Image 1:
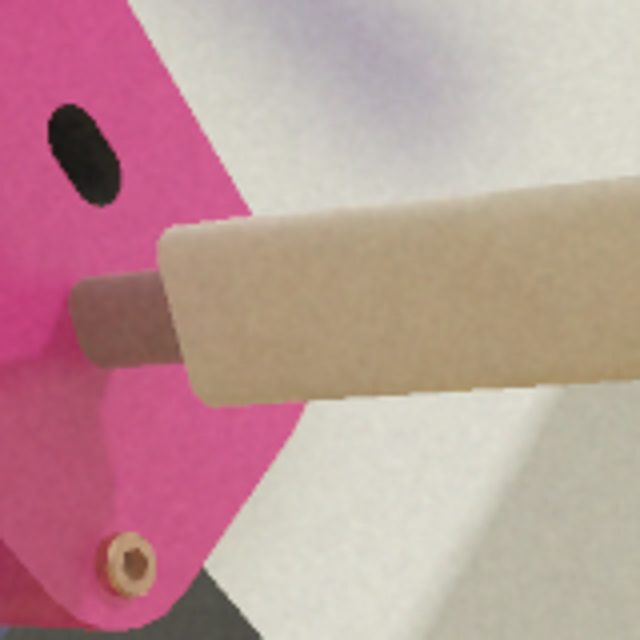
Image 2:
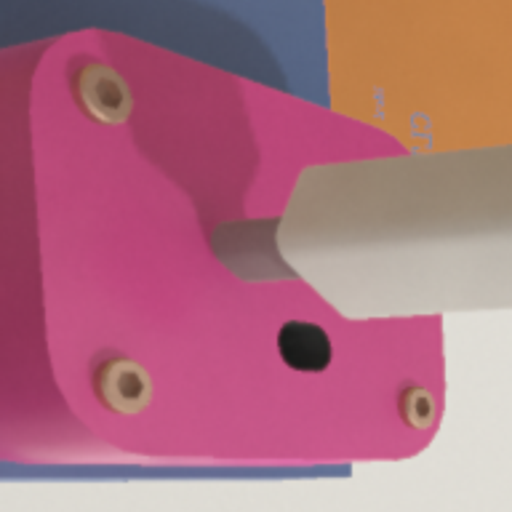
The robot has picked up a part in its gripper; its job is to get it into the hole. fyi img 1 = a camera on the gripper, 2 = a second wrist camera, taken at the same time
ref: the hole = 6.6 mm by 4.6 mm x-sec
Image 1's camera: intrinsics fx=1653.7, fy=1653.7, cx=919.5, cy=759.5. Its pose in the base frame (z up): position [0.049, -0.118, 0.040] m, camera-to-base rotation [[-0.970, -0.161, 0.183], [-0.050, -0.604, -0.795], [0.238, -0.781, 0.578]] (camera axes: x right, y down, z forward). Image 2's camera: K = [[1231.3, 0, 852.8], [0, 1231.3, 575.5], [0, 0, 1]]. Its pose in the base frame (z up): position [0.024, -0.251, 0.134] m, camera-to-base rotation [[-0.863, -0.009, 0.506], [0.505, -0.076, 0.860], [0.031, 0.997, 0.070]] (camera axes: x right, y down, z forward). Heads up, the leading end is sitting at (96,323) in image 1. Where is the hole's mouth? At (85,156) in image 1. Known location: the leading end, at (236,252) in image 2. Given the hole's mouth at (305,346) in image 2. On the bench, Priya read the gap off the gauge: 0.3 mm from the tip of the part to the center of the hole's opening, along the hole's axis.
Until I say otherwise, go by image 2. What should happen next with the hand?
Turn the part 29° anticlockwise, as seen from its rear end. Move the part 8.8 mm toward the bottom of the picture and 5.7 mm further from the camera. Then slide it straight in.
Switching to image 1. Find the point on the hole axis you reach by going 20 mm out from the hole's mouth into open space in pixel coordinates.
(348,138)
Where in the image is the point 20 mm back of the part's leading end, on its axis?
(353,301)
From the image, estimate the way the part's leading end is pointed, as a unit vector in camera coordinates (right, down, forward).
[-0.95, -0.02, 0.32]
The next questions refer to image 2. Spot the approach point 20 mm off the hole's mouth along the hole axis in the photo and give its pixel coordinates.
(482,330)
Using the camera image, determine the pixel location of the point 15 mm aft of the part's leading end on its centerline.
(378,240)
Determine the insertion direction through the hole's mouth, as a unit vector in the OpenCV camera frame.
[-0.93, 0.00, 0.36]
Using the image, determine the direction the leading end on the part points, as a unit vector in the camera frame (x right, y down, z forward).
[-0.95, -0.02, 0.32]
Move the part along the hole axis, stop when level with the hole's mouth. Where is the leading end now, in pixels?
(234,252)
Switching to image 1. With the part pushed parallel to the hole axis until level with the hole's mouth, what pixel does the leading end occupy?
(92,323)
